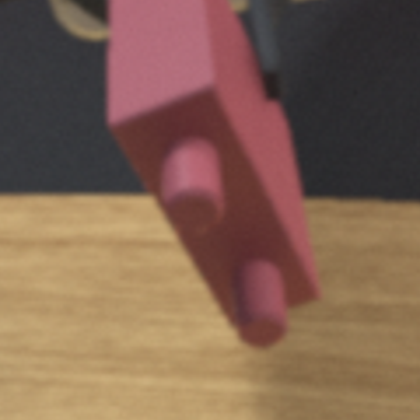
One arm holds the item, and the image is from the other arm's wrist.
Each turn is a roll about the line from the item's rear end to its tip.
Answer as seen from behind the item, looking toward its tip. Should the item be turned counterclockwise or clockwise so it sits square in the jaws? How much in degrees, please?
counterclockwise, 12°
